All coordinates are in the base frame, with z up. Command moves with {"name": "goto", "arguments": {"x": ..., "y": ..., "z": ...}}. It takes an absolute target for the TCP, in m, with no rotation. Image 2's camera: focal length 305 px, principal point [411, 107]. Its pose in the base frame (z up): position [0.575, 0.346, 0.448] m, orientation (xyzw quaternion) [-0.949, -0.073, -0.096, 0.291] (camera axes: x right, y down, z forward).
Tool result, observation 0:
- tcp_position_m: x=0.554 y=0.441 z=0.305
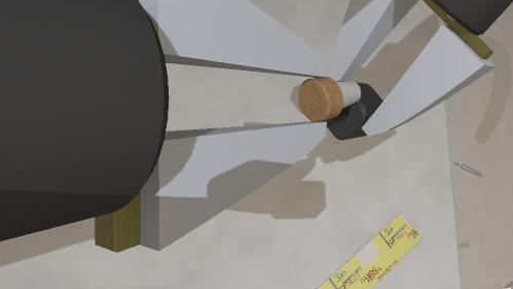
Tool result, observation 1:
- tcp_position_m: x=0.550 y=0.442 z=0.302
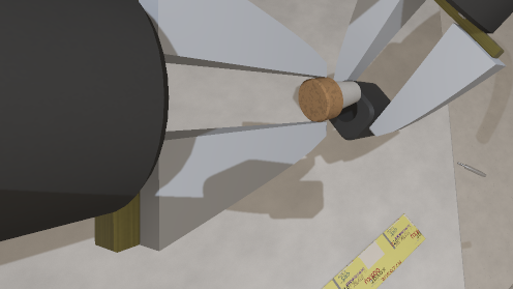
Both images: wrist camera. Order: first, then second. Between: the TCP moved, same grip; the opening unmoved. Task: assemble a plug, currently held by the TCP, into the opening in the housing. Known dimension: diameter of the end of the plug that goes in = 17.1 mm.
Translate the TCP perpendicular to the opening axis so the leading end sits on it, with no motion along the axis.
{"name": "goto", "arguments": {"x": 0.547, "y": 0.434, "z": 0.293}}
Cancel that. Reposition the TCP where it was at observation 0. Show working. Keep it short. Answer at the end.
Now at x=0.550 y=0.442 z=0.302
Move by x=0.004 y=-0.001 z=0.003
x: 0.550 + 0.004 = 0.554
y: 0.442 - 0.001 = 0.441
z: 0.302 + 0.003 = 0.305
=> {"name": "goto", "arguments": {"x": 0.554, "y": 0.441, "z": 0.305}}
